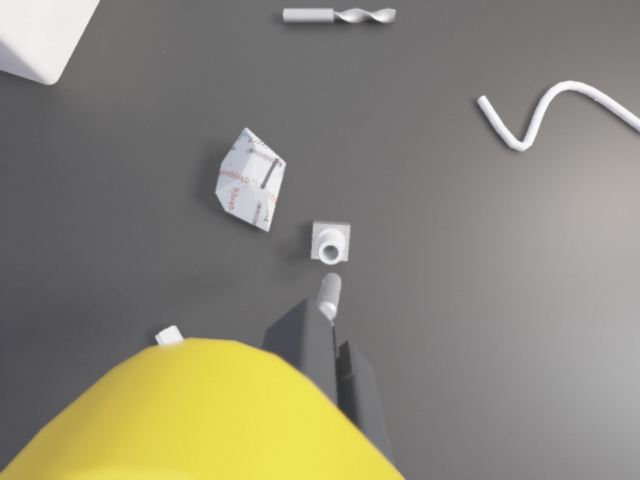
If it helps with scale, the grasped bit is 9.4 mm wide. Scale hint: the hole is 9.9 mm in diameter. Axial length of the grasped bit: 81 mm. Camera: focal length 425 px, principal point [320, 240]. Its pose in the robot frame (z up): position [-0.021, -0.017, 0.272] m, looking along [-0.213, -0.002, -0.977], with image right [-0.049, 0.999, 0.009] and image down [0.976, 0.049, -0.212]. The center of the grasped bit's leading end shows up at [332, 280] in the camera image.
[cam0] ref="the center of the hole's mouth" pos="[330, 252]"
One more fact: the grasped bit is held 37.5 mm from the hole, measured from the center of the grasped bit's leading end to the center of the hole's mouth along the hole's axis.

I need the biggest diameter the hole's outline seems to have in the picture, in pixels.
17 px

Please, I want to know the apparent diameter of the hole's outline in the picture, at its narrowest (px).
16 px

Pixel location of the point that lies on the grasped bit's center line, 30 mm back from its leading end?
[326, 306]

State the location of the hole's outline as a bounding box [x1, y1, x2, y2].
[322, 244, 338, 260]

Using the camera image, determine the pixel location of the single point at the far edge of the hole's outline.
[330, 260]

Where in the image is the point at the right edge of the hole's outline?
[338, 252]

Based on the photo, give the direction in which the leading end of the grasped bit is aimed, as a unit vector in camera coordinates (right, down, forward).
[0.11, -0.28, 0.95]

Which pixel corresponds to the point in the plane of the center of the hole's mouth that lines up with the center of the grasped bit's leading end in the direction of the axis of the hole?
[331, 258]

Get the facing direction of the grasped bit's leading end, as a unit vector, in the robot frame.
[-0.48, 0.09, -0.87]

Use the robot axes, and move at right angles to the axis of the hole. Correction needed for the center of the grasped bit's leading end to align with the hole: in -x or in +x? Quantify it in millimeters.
-x, 3 mm

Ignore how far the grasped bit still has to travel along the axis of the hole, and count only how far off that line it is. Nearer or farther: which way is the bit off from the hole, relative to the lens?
Farther

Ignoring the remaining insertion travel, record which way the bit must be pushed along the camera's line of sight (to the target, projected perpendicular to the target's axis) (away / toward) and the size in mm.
Toward, 4 mm

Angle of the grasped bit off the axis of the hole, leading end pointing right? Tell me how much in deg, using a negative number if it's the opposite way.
5

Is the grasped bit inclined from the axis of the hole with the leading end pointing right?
Yes

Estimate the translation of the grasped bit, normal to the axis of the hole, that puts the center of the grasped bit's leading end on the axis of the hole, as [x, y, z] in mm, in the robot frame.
[-3.1, -1.0, 1.6]

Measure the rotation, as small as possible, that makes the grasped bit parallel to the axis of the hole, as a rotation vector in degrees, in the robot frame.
[-4, -2, 2]

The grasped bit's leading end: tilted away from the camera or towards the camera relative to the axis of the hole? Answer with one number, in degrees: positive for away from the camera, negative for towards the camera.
-1

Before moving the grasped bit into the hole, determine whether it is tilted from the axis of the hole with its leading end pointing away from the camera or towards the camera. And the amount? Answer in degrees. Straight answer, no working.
Towards, 1°
